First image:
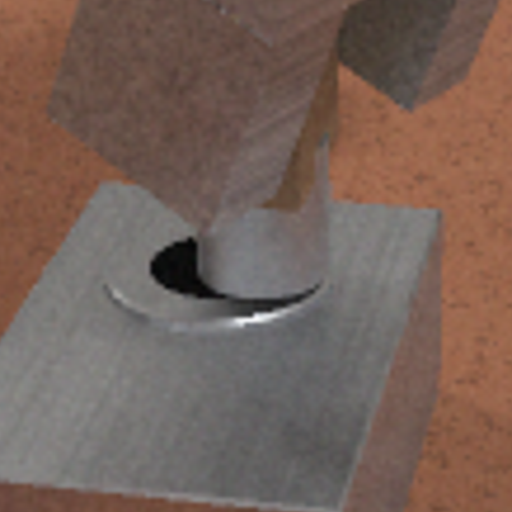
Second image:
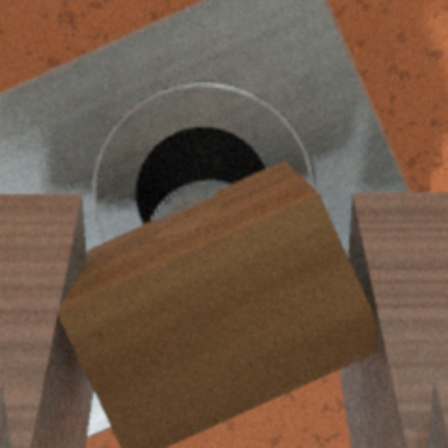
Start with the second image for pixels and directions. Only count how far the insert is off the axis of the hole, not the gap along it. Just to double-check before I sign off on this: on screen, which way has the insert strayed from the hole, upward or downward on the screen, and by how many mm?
Downward, 5.0 mm
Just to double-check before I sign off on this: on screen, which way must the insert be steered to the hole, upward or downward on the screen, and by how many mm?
Upward, 5.0 mm
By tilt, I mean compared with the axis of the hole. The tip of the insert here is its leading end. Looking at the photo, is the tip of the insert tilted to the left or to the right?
To the left.
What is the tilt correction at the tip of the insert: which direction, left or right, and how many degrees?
Right, 2°
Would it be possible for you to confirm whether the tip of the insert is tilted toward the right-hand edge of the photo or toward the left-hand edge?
It is tilted toward the left-hand edge.
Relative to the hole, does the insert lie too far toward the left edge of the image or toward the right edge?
It lies too far toward the right edge.
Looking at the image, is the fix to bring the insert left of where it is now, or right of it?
The fix is to bring it left.
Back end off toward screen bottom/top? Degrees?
Toward screen top, 3°
